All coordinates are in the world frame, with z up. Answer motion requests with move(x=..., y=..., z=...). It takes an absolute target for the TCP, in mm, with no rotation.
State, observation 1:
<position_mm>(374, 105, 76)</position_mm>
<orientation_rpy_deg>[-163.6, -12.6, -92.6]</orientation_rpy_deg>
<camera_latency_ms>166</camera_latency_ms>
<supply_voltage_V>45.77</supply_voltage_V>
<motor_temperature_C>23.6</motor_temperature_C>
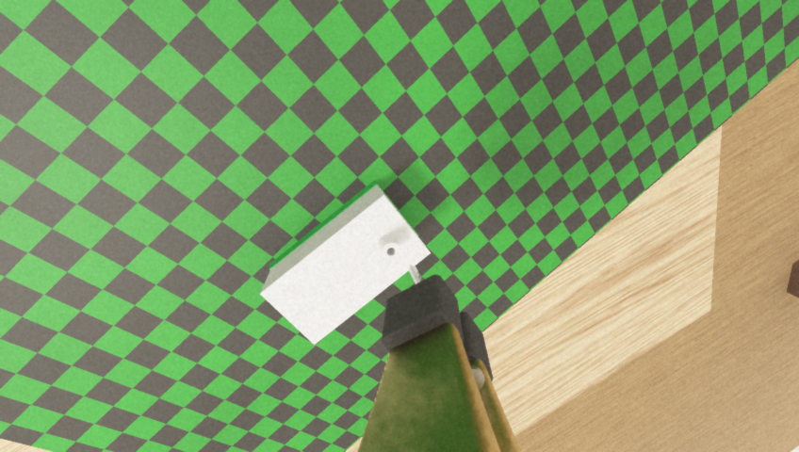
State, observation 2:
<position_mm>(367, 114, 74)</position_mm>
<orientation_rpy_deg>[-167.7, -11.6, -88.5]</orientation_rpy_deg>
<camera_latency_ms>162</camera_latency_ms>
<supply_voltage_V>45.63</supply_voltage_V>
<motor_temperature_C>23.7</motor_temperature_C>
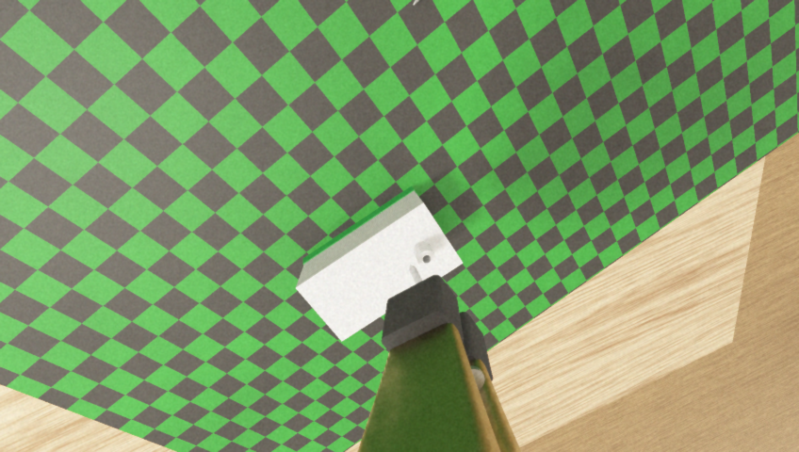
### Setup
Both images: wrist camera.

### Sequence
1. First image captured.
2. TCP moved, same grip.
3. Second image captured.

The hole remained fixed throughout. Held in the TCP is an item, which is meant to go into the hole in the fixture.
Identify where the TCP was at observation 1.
(374, 105, 76)
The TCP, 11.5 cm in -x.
move(x=252, y=114, z=74)
